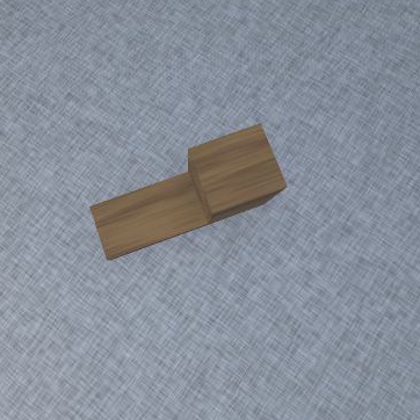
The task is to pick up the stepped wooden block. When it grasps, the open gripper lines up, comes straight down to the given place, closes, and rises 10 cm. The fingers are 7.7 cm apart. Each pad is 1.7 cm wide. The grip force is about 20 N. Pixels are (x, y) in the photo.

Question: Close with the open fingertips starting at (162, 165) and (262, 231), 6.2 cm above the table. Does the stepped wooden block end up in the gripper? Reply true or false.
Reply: false
